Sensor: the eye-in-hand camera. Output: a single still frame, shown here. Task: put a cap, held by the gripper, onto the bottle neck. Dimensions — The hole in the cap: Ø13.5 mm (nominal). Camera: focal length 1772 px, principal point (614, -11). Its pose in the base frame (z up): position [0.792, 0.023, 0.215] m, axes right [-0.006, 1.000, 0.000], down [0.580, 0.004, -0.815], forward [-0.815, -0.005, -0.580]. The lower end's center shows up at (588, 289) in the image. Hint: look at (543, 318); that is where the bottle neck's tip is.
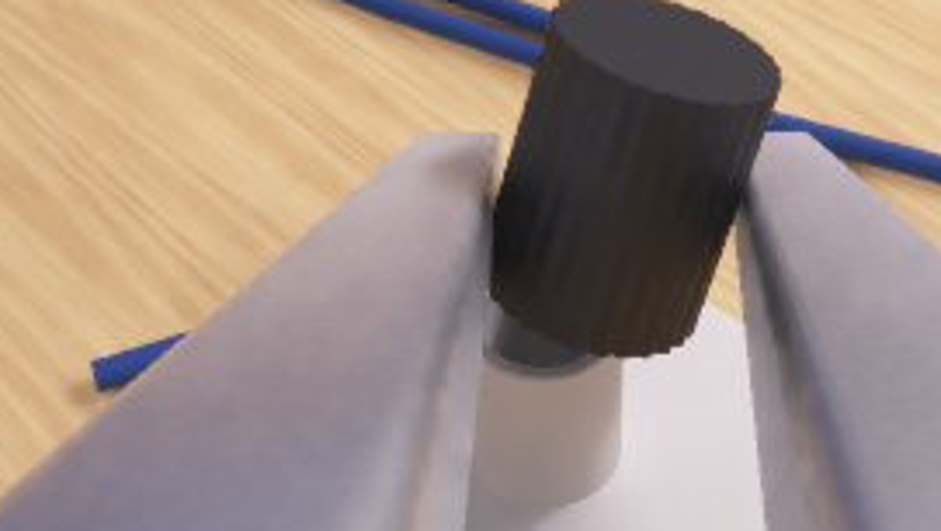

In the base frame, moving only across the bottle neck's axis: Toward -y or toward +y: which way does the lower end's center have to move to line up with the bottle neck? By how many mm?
-y, 3.7 mm
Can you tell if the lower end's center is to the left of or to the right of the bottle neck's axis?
right
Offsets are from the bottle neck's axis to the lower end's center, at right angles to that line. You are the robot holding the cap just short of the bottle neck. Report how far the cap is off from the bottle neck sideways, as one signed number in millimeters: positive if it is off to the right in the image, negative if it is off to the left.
+3.5 mm
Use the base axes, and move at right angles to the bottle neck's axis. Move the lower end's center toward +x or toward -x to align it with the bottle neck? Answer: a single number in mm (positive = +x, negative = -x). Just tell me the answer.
-3.0
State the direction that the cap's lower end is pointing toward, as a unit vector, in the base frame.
[0.23, -0.28, -0.93]
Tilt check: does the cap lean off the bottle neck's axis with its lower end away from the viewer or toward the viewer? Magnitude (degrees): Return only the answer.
toward, 13 deg
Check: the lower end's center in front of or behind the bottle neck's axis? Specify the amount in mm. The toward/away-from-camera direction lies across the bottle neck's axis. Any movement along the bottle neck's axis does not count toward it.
in front, 3.2 mm
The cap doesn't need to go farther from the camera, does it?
Yes, it does.
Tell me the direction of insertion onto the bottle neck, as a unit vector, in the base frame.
[0.00, 0.00, -1.00]
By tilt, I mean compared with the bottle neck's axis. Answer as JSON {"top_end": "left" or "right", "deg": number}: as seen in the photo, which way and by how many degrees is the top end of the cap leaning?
{"top_end": "right", "deg": 17}
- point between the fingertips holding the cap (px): (614, 151)
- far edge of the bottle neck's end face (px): (543, 263)
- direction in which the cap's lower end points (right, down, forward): [-0.28, 0.89, 0.36]
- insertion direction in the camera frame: [0.00, 0.81, 0.58]
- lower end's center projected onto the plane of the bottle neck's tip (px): (588, 347)
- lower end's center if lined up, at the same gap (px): (541, 261)
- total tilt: 21 deg
